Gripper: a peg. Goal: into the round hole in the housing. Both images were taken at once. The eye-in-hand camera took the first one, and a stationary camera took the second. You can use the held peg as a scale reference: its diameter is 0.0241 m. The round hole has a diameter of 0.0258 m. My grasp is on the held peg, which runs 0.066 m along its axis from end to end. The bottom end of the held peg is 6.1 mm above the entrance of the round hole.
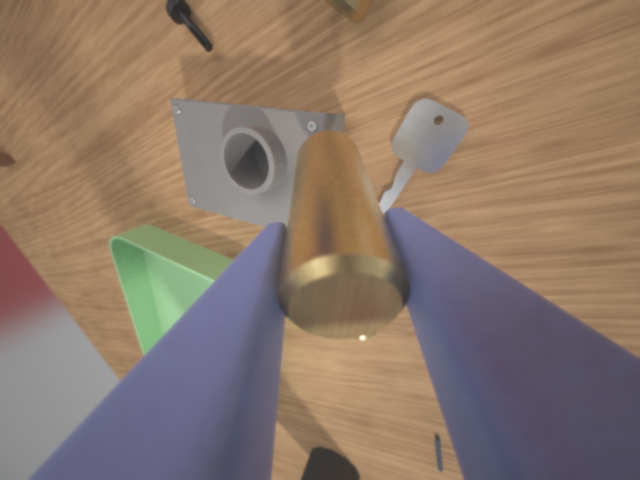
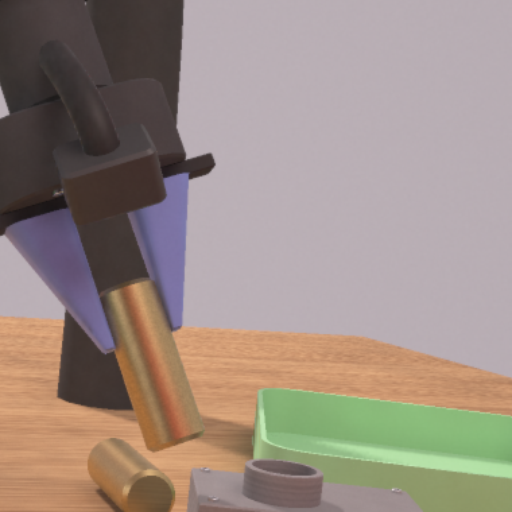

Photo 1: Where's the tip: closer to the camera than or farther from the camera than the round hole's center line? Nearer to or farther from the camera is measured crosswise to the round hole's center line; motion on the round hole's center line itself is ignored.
closer
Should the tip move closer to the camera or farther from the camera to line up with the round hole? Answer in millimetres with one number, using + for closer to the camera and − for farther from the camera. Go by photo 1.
-43.3
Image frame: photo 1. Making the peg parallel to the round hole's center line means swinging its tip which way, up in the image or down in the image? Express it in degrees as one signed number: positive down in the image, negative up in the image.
19.9
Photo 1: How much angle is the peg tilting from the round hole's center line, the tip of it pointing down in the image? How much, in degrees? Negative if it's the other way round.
-19.9
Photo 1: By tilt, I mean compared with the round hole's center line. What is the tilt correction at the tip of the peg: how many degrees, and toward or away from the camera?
19.3° toward the camera
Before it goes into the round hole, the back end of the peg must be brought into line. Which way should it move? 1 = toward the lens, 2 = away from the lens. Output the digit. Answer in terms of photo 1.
2
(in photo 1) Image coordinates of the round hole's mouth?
(245, 162)
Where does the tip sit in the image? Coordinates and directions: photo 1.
(327, 161)
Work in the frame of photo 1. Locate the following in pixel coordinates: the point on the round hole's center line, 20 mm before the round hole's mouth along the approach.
(214, 169)
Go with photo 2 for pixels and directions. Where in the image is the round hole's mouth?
(284, 467)
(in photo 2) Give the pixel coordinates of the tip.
(177, 444)
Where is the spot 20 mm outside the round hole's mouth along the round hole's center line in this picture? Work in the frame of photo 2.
(289, 417)
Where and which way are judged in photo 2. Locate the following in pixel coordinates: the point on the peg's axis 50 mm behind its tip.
(137, 323)
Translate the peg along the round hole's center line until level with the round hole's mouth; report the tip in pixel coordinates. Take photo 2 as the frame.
(176, 459)
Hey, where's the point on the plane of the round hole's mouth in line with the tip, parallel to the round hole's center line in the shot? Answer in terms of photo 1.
(333, 159)
